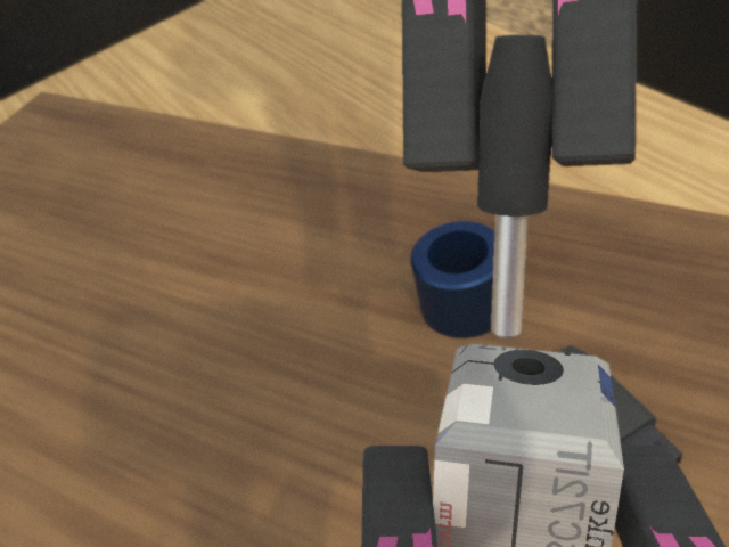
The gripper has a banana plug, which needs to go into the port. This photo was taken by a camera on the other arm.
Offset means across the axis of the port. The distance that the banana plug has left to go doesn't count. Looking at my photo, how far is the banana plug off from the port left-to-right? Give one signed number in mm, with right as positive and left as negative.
-3.4 mm
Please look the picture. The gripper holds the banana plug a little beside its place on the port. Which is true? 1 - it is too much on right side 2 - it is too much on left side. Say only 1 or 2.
2
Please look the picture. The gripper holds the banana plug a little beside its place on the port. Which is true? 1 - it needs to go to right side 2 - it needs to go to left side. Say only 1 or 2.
1
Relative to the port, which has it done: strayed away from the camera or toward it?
toward
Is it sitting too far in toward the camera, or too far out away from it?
Too far in toward the camera
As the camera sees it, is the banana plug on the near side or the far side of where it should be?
the near side
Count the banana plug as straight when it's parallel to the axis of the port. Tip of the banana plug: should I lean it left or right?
Left.
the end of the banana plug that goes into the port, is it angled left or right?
right
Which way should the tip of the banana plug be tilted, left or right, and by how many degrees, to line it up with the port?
Left, 1.7 degrees
